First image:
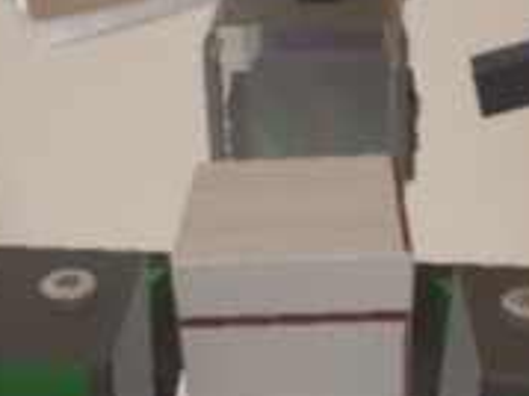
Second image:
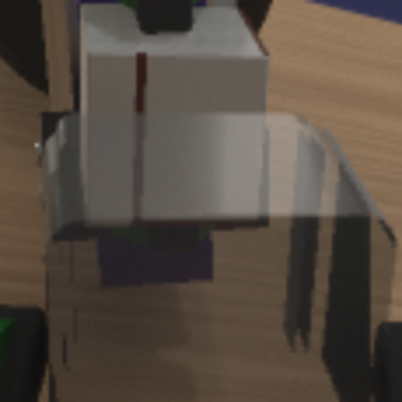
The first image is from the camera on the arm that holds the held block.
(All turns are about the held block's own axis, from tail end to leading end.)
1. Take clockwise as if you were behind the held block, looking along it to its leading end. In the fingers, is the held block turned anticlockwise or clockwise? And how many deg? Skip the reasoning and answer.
4.8° anticlockwise
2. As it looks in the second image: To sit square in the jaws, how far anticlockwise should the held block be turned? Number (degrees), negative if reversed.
+4.8
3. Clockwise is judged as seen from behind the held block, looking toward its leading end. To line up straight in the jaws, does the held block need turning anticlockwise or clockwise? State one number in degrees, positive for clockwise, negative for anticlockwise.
+4.8
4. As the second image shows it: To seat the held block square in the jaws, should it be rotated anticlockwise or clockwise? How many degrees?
4.8° anticlockwise
